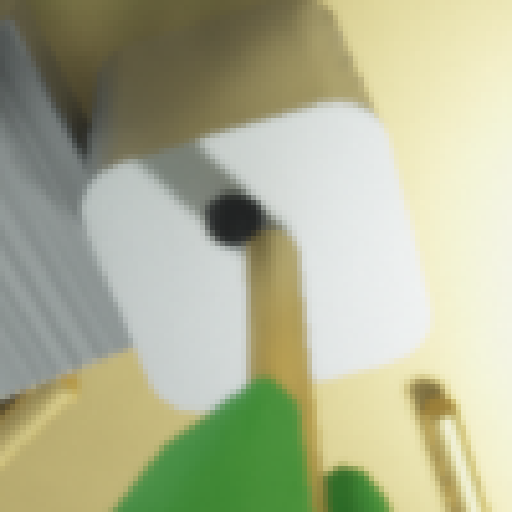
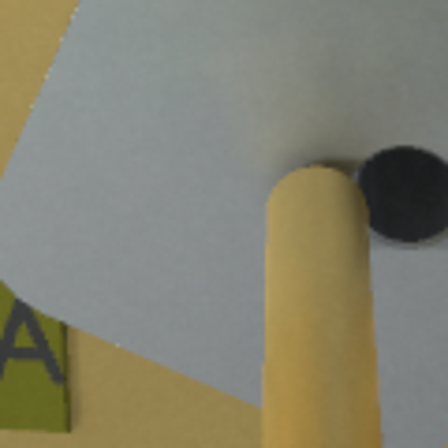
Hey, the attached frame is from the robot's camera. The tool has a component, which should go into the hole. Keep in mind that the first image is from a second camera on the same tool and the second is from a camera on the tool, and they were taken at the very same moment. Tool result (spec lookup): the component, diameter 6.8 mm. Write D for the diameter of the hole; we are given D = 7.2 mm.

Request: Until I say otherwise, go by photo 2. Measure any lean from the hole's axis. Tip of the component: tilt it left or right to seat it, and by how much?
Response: Right by 6°

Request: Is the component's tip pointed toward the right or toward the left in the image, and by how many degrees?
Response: Toward the left, 6°

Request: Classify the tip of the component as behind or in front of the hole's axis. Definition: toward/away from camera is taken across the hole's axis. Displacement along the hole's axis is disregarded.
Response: behind
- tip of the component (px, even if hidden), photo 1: x=272, y=252
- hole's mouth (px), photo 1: x=235, y=221
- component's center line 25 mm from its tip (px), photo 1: x=278, y=358
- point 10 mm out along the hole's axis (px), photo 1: x=240, y=263
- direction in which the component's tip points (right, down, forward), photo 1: [0.00, -0.60, 0.80]
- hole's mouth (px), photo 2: x=406, y=198
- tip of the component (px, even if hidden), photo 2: x=316, y=206
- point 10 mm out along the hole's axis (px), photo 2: x=399, y=278
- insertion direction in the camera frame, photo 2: [0.11, -0.28, 0.95]
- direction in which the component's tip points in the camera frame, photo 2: [0.02, -0.28, 0.96]
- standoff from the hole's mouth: 0.4 mm
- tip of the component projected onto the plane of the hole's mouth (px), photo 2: x=317, y=203
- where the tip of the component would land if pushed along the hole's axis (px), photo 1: x=272, y=251

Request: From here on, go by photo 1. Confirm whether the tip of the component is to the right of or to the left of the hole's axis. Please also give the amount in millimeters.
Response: right, 3.8 mm

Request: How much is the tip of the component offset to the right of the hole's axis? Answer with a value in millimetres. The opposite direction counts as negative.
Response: 3.8
